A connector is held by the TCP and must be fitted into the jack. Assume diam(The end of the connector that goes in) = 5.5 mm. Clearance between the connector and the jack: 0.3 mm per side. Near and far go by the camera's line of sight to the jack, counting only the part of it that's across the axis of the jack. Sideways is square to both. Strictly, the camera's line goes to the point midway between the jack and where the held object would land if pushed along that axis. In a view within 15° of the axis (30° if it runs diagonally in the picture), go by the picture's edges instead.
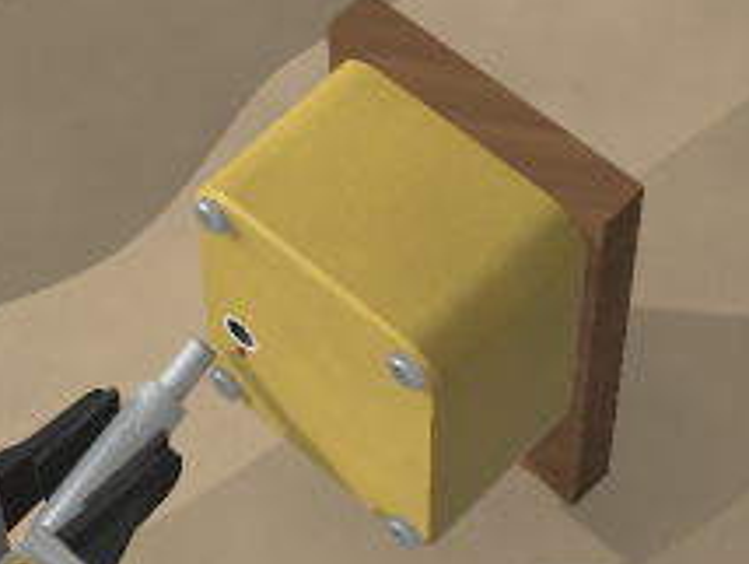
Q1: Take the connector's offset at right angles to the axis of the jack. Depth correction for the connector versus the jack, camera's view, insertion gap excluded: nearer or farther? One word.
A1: nearer

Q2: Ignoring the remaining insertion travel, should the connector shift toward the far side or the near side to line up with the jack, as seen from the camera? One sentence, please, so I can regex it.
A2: It should shift toward the near side.

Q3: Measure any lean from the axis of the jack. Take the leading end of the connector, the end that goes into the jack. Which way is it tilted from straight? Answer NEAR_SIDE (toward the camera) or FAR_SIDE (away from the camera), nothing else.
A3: NEAR_SIDE

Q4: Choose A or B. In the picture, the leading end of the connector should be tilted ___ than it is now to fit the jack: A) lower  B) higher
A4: A
